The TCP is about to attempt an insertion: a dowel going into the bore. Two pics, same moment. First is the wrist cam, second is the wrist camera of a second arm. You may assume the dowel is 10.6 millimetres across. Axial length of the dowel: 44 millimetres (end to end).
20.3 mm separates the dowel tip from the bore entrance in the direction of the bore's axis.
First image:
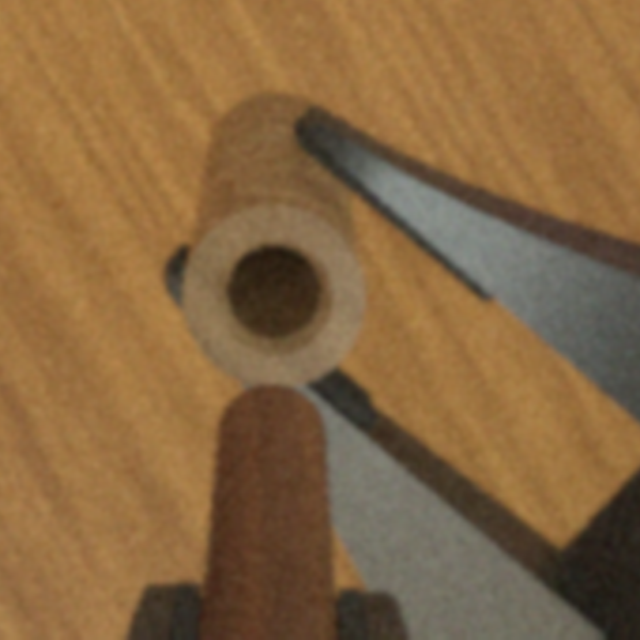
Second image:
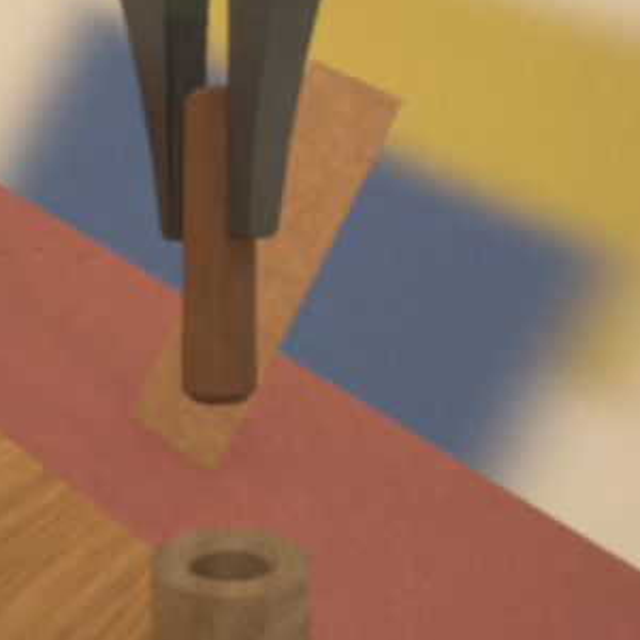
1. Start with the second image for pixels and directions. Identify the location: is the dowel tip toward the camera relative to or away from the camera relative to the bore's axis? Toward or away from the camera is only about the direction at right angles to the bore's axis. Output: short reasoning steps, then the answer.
The second image: tip at (219, 399), bore at (230, 557)
The first image: tip at (272, 427), bore at (273, 297)
Let g be the gap along the axis, d the offset away from the second image's camera, and s the offset to the right in the second image
s ≈ -1.5 mm
In the second image it looks 18.3 mm out along the axis: 0.93 g + 0.37 d = 18.3
In the first image it looks 11.3 mm out along the axis: 0.46 g - 0.58 d - 0.67 s = 11.3
Solving: g = 20.3 mm, d = -1.6 mm
=> toward
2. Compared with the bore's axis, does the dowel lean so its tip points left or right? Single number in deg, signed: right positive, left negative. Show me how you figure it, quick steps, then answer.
Tip at (219, 399)
30 mm back along its center line: (219, 182)
If it were straight, that would be at (219, 182)
The difference has a component of 0.0 px left
At about 6.89 px/mm, that's 0.0 / 6.89 = 0.0 mm
Its rear end leans asin(0.0 / 30) = 0° that way
=> 0
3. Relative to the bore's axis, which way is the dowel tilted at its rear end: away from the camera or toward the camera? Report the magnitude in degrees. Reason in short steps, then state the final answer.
If it were straight, the dowel would be seen about 79° from end-on
It's seen about 79° from end-on
Its rear end leans 79 - 79 = 0°
=> 0 deg
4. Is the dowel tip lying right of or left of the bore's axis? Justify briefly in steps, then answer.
Tip at (219, 399), bore at (230, 557)
Gap along the axis ≈ 20.3 mm
Pushed straight in, it lands at (218, 562)
Its miss has a component of 11.6 px left
Scale that way ≈ 7.54 px/mm
Offset = 11.6 / 7.54 = 1.5 mm
=> left
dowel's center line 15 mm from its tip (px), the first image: (270, 541)
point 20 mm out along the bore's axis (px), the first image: (272, 404)
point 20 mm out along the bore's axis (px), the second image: (230, 400)
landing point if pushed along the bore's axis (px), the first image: (273, 315)
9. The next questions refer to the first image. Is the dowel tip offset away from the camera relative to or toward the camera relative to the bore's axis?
away
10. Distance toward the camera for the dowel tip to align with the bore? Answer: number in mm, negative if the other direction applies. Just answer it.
2.1
